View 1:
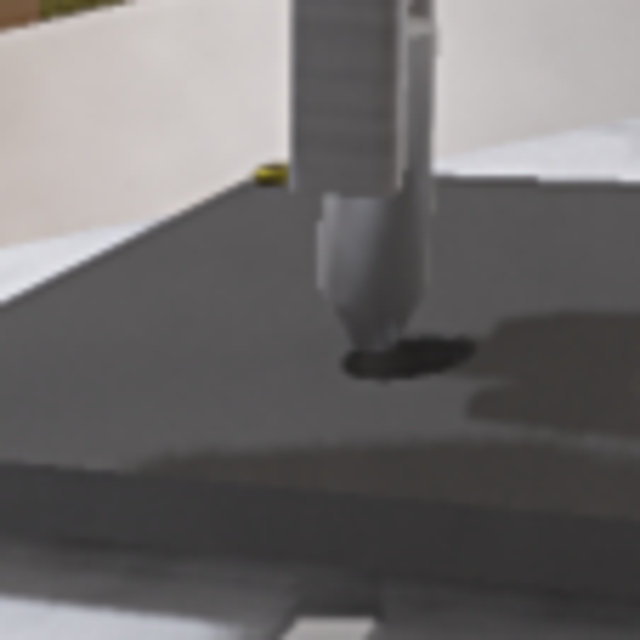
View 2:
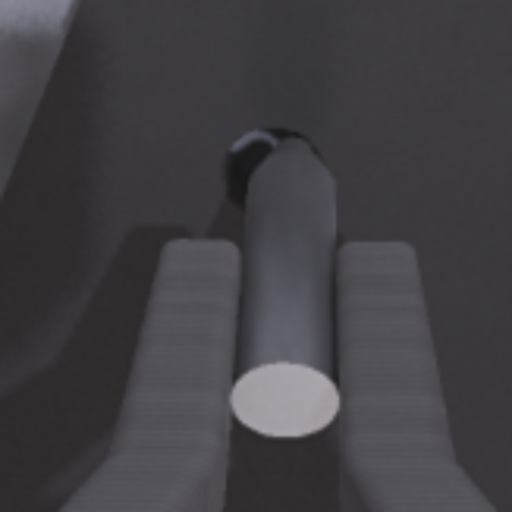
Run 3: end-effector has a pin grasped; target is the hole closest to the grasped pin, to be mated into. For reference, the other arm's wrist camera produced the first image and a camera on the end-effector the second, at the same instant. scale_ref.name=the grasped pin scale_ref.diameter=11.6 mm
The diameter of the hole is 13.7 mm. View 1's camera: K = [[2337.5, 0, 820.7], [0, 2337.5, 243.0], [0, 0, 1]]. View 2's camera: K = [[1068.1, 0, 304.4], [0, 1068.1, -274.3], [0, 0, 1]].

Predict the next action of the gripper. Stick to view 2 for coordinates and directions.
Swing the pin's back end 9° toward the camera, pivoting on its tip. Shift the pin 2.6 mm left and 4.3 mm away from the camera. Then guide it straight in.
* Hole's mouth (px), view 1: x=408, y=355
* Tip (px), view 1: x=373, y=345
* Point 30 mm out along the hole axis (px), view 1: x=369, y=85
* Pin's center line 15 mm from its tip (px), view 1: x=376, y=213
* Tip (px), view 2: x=293, y=149
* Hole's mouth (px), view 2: x=272, y=174
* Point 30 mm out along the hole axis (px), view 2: x=261, y=344
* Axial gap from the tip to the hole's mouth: 0.5 mm
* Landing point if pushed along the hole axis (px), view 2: x=293, y=147
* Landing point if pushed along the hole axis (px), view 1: x=373, y=349
